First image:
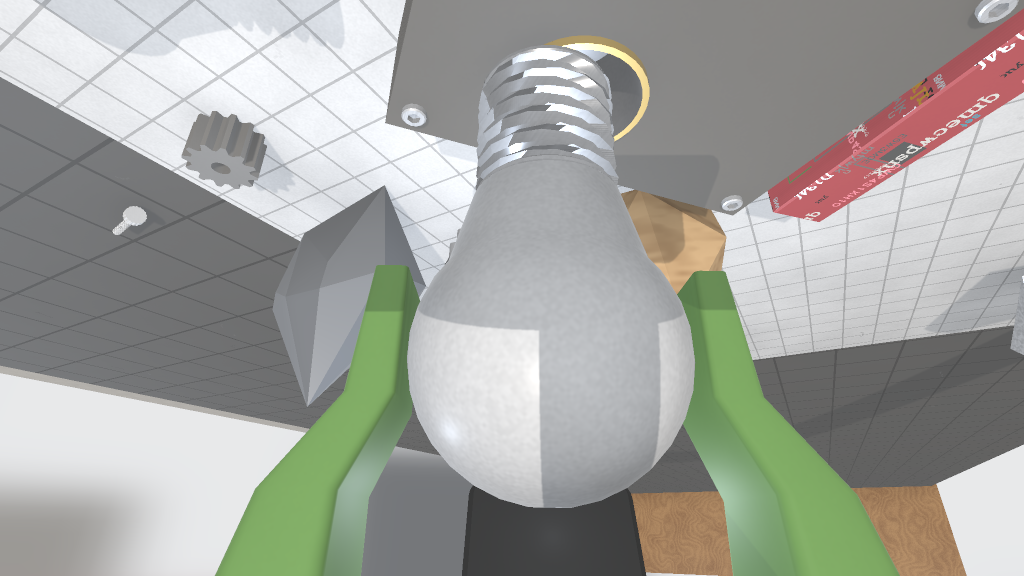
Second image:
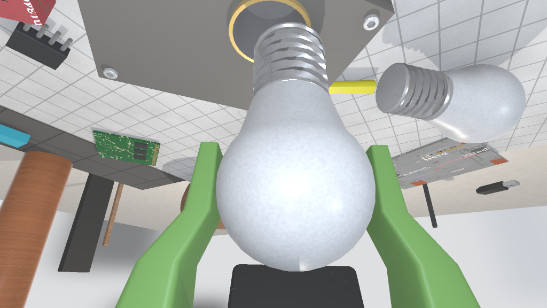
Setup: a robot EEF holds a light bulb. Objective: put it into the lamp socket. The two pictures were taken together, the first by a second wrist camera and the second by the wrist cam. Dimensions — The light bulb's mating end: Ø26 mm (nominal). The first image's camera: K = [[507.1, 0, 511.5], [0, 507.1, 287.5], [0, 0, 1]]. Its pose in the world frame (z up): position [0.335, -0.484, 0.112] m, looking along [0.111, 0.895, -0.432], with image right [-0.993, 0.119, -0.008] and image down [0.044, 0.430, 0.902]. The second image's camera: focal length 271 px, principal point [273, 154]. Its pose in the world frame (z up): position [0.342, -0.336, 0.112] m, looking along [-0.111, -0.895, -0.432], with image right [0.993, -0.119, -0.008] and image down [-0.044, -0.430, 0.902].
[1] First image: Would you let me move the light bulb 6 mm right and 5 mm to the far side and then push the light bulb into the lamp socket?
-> Yes. It's already straight, so go ahead.
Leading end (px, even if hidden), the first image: [544, 95]
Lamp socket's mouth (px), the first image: [576, 104]
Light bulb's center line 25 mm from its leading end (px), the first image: [546, 202]
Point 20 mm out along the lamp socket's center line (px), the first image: [581, 182]
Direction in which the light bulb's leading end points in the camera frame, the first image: [0.02, -0.91, 0.41]
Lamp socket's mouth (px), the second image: [270, 35]
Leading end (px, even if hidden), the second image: [288, 50]
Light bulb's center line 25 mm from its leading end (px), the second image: [290, 105]
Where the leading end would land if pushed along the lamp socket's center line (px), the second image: [288, 46]
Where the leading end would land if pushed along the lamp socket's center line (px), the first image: [544, 87]
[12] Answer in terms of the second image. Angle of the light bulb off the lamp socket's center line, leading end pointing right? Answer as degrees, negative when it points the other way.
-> -1
